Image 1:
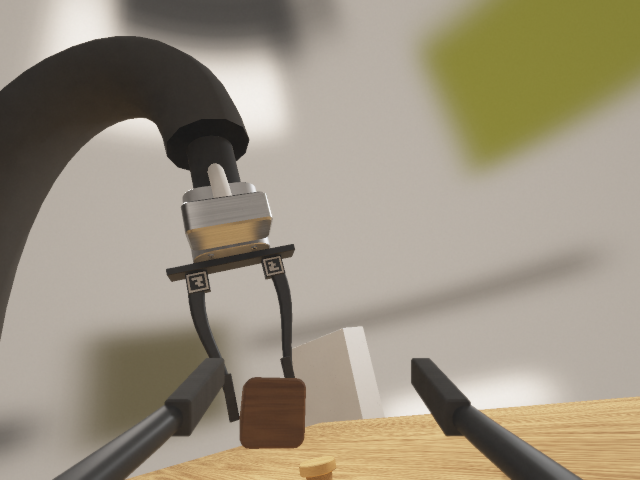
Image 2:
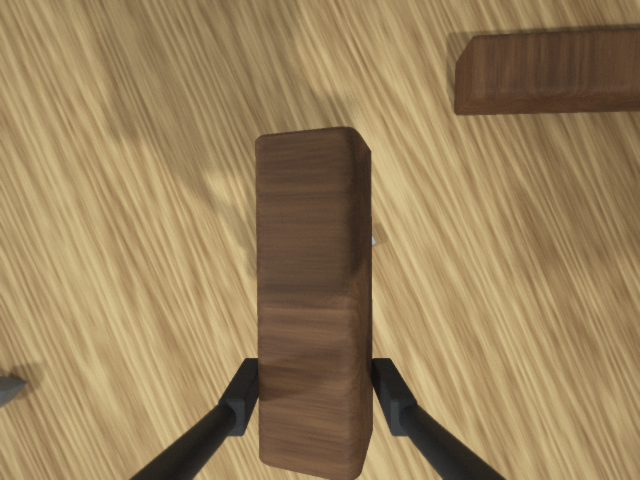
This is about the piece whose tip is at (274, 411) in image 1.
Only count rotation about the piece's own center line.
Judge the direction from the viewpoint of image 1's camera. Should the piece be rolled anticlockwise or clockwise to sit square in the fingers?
Anticlockwise
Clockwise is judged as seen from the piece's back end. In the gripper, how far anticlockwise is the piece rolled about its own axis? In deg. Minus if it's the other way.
18
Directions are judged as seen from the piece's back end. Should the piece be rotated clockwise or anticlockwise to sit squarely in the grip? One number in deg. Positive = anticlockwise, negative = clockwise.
-18
